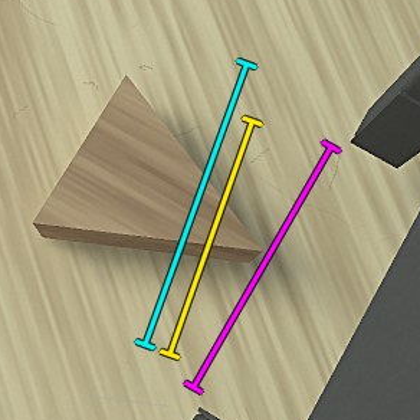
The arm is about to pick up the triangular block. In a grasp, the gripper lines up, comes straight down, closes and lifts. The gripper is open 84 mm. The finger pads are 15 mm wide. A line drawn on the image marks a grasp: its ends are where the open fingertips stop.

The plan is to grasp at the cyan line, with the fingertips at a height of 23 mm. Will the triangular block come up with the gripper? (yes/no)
no
